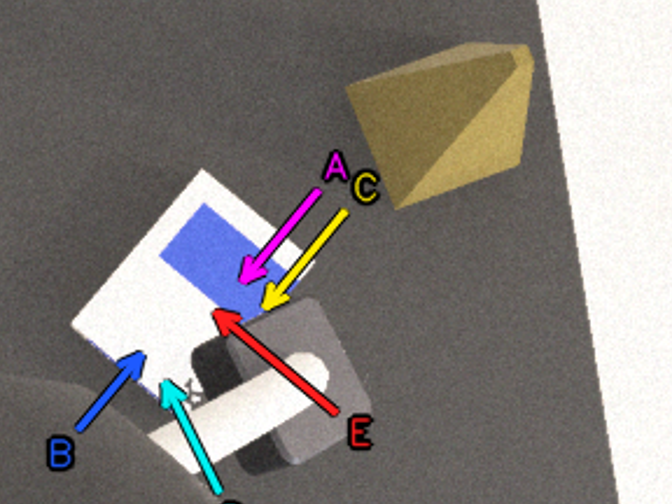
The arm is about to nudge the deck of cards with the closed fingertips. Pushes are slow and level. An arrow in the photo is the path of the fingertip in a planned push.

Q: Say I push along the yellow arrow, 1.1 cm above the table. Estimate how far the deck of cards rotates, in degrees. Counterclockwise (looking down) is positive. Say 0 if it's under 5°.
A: -23
